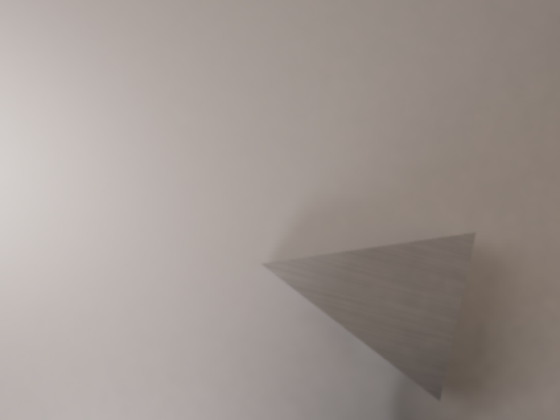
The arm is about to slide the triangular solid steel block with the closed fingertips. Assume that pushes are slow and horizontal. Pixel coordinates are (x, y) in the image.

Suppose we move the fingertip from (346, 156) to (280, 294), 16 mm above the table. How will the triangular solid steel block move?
It slides, and turns counterclockwise by about 35° (seen from above).
